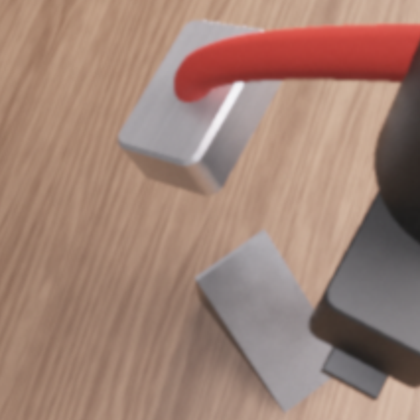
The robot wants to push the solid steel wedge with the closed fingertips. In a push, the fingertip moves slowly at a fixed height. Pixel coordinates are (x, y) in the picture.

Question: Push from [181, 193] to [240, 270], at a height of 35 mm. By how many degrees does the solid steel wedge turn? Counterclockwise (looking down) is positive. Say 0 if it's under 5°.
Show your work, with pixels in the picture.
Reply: In the picture, it goes mostly down.
The center of mass is at [260, 309]. Projected to the push's height, it's at [262, 300].
The push's line passes through the center of mass.
Pushing down, through the center of mass, slides it with almost no turn.
Answer: 0
